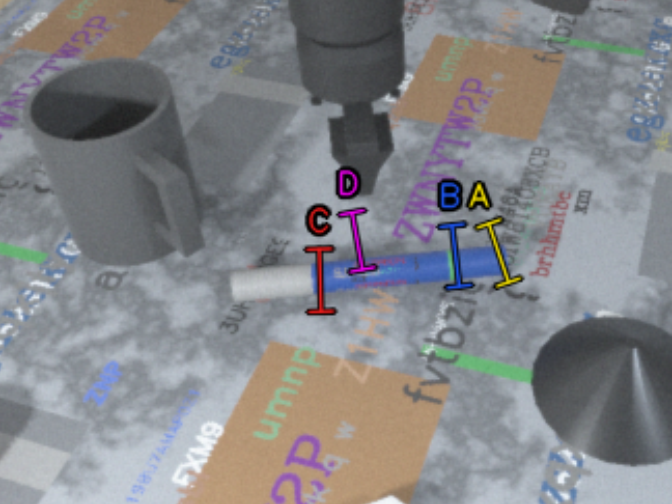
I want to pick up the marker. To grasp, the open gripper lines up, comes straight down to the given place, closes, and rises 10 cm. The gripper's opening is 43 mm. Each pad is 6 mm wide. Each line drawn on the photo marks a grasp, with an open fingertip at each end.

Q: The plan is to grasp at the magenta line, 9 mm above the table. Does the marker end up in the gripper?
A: No.
